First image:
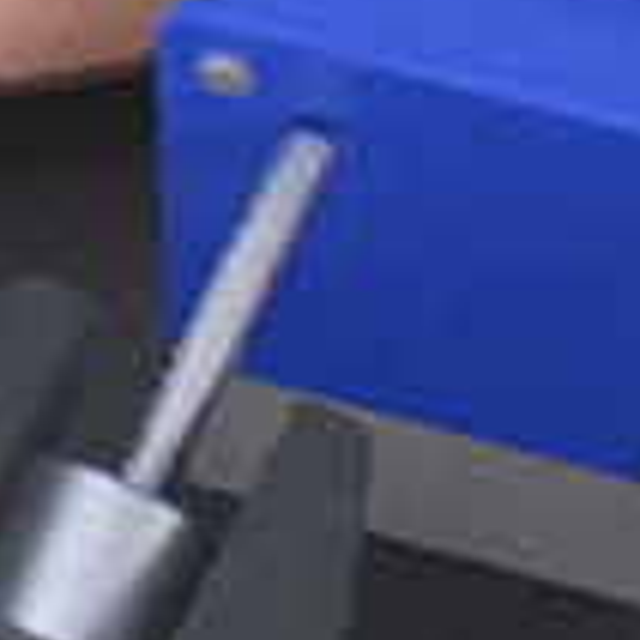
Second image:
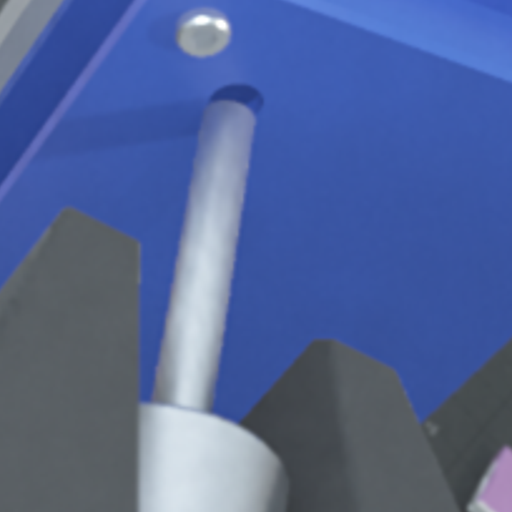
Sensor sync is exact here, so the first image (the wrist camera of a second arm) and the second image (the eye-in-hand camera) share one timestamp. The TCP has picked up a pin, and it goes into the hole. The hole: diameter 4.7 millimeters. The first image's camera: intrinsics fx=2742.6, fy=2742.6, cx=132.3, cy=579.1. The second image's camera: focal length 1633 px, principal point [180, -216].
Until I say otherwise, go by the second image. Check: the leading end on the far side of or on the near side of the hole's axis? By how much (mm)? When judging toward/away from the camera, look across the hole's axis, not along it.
1 mm to the far side

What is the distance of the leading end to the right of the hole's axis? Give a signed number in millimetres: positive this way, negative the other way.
-1

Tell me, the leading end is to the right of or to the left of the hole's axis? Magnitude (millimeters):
1 mm left

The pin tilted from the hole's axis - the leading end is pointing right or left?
right

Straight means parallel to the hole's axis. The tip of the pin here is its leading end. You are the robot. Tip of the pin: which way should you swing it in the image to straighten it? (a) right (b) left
b
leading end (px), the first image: [312, 144]
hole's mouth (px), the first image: [315, 129]
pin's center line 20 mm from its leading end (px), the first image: [196, 375]
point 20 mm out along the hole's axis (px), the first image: [241, 366]
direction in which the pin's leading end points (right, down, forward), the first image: [0.44, -0.89, 0.12]
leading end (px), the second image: [228, 118]
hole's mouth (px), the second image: [235, 103]
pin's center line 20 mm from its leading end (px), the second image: [194, 328]
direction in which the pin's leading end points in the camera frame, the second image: [0.15, -0.62, 0.77]
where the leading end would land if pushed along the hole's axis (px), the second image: [228, 112]
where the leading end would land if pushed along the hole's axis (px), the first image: [314, 136]
